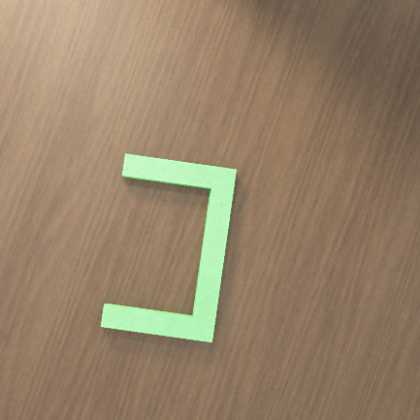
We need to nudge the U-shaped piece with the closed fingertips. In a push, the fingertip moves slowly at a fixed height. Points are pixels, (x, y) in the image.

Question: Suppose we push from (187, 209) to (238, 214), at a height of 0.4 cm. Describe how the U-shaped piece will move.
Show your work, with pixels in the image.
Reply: In the image, it goes mostly right.
The center of mass is at (184, 250).
The push's line passes above the center of mass.
Pushing right, above the center of mass, turns it clockwise.
Answer: It slides, and turns clockwise by about 20° (seen from above).
